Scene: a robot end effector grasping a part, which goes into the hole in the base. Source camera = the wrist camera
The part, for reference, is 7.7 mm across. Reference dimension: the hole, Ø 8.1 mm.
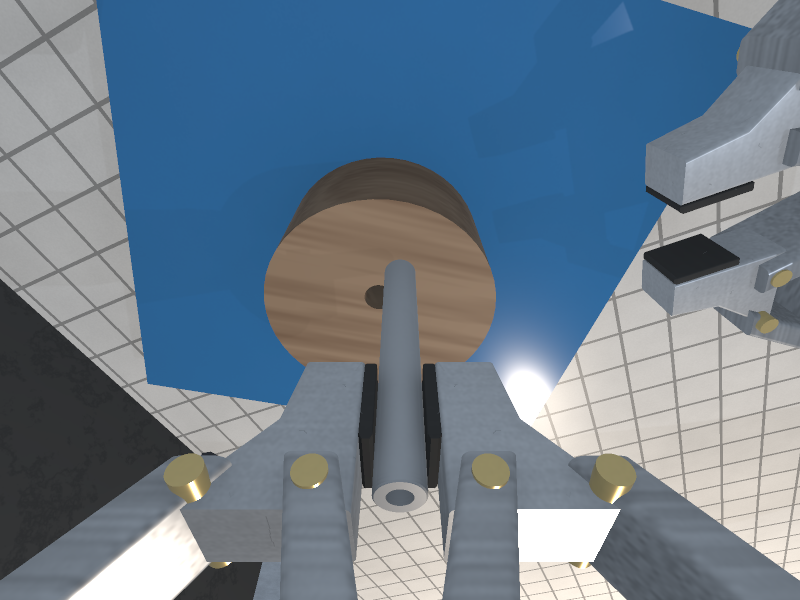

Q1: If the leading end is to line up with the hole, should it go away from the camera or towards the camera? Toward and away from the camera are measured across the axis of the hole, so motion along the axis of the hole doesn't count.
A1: Away

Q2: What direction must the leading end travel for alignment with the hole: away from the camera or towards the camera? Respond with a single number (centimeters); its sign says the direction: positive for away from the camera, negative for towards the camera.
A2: 1.26

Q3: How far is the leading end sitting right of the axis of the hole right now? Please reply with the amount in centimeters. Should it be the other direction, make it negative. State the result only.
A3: 0.53

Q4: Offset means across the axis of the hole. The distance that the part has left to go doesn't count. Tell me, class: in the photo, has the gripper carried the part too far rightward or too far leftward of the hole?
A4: It has carried it too far rightward.

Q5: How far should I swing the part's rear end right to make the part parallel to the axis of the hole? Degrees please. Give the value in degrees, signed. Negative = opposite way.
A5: 0.0

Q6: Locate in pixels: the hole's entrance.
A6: [378, 297]

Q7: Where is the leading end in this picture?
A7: [400, 273]

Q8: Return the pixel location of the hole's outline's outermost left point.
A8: [364, 296]

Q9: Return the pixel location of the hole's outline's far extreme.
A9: [378, 309]

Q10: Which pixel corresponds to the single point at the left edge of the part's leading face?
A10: [384, 272]

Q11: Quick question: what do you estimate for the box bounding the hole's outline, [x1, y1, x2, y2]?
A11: [364, 285, 393, 309]

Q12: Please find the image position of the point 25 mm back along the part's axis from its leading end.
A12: [400, 335]

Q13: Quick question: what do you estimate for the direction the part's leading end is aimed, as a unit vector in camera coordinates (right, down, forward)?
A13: [0.00, -0.56, 0.83]

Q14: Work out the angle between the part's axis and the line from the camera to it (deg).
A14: 30.5

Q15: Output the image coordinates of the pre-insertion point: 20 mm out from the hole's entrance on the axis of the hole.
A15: [375, 342]

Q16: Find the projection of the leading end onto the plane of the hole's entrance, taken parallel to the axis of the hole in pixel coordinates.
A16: [400, 258]

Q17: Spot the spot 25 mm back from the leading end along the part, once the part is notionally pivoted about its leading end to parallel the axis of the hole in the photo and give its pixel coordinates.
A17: [400, 335]

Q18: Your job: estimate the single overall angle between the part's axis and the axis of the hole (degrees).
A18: 0.0
